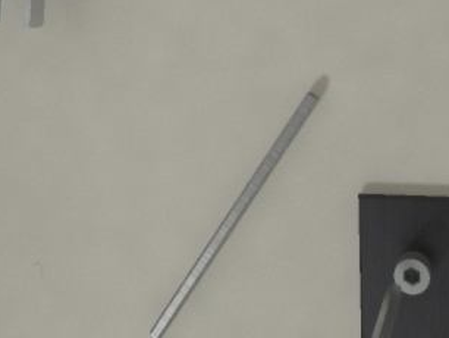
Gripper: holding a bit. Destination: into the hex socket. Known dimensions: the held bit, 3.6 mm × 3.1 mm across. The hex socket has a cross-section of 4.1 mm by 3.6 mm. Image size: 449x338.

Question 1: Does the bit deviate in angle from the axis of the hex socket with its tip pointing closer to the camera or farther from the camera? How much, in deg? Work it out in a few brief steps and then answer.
If it were straight, the bit would be seen about 23° from end-on
It's seen about 23° from end-on
Its tail end leans 23 - 23 = 0°
Answer: 0°

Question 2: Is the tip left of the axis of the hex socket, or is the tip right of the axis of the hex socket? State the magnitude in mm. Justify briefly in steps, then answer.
Tip at x=394, y=289, hex socket at x=411, y=276
Gap along the axis ≈ 7.1 mm
Pushed straight in, it lands at x=398, y=277
Its miss has a component of 12.7 px left
Scale that way ≈ 4.31 px/mm
Offset = 12.7 / 4.31 = 2.9 mm
Answer: Left, 2.9 mm

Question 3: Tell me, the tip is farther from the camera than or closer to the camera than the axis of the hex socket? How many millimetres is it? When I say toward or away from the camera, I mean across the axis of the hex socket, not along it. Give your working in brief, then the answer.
Tip at x=394, y=289, hex socket at x=411, y=276
Gap along the axis ≈ 7.1 mm
Pushed straight in, it lands at x=398, y=277
Its miss has a component of 5.2 px farther from the camera
Scale that way ≈ 4.13 px/mm
Offset = 5.2 / 4.13 = 1.3 mm
Answer: Farther, 1.3 mm
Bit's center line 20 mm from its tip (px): x=383, y=330
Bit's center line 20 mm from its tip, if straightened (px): x=383, y=330
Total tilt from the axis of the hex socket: 0°
